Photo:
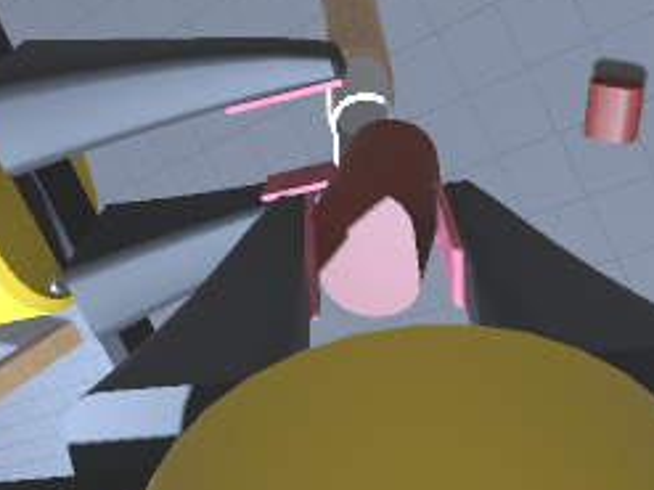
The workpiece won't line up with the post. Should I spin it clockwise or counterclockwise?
Spin it 4.4° clockwise.

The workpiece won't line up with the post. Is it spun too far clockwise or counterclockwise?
It's spun 4.4° too far counterclockwise.

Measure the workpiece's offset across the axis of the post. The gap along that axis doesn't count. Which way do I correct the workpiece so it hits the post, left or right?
left

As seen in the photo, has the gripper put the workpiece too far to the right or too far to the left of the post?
It has put it too far to the right.

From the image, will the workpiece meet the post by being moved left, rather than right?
Yes

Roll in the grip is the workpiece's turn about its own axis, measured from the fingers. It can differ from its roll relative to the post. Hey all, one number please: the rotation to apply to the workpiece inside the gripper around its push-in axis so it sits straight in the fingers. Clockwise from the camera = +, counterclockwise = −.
4.4°

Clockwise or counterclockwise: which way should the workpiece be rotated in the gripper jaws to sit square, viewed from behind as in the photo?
Clockwise

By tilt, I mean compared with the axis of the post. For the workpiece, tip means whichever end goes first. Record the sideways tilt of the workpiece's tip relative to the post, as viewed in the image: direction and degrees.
Right, 15.6°
